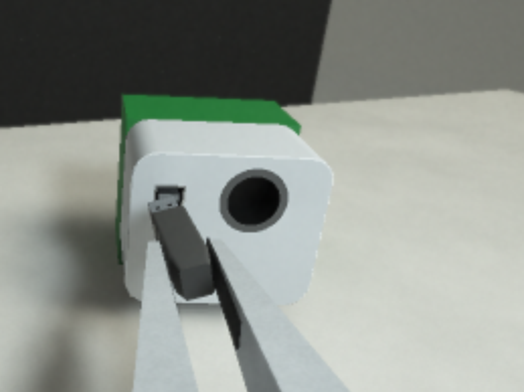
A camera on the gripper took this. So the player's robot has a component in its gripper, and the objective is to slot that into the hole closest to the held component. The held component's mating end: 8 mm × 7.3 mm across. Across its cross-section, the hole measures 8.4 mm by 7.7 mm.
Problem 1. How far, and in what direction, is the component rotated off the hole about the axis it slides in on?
16 degrees counterclockwise
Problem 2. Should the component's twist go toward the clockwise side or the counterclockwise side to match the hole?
clockwise
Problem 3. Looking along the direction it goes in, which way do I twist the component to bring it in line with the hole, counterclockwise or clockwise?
Twist it 16° clockwise.
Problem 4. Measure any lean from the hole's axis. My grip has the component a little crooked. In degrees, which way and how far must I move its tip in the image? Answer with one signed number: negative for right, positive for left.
-5°
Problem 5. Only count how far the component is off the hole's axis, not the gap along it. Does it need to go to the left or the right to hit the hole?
right
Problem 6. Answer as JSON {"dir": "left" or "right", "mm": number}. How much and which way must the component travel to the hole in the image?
{"dir": "right", "mm": 3}
